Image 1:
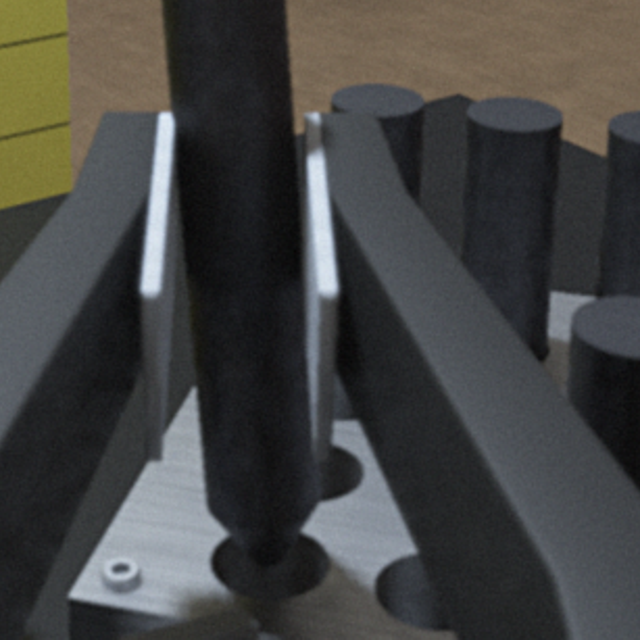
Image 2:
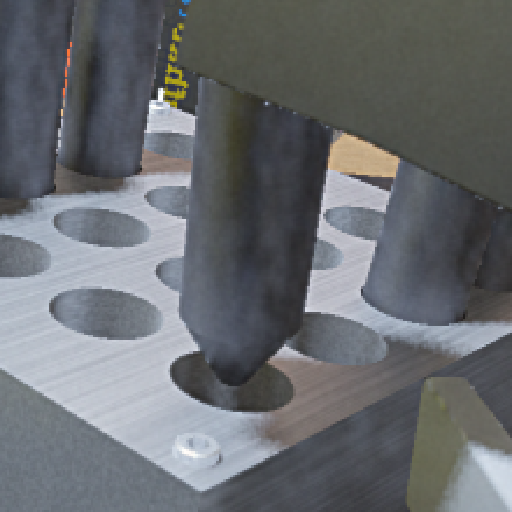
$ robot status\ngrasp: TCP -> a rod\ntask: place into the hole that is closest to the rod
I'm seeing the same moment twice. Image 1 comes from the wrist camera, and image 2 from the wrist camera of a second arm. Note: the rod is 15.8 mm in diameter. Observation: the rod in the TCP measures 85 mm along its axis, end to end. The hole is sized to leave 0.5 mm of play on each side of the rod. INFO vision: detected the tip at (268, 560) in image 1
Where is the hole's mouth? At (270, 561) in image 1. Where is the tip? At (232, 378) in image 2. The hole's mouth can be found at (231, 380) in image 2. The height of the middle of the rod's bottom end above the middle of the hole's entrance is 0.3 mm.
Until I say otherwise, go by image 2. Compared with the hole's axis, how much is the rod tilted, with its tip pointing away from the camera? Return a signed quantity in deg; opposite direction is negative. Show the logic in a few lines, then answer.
If it were straight, the rod would be seen about 63° from end-on
It's seen about 59° from end-on
Its top leans 63 - 59 = 4° closer to the camera, so its tip points farther from the camera
So: 4
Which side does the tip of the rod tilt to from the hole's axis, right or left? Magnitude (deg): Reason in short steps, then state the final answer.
Tip at (232, 378)
30 mm back along its center line: (260, 158)
If it were straight, that would be at (281, 156)
The difference has a component of 20.2 px left
At about 8.59 px/mm, that's 20.2 / 8.59 = 2.4 mm
Its top leans asin(2.4 / 30) = 5° that way, so its tip points right
So: Right, 5 degrees
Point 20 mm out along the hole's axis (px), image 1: (271, 434)
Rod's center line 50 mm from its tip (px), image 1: (241, 220)
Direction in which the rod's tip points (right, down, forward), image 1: [0.07, 0.97, 0.25]
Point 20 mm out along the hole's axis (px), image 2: (263, 238)
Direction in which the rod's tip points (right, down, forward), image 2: [-0.03, 0.81, 0.58]
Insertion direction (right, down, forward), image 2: [-0.12, 0.83, 0.54]
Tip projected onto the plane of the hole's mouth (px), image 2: (231, 381)
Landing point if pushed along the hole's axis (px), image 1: (268, 562)
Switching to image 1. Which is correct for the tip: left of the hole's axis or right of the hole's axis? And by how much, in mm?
Left, 0.2 mm
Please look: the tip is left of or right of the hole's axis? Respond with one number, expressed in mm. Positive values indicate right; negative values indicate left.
-0.2
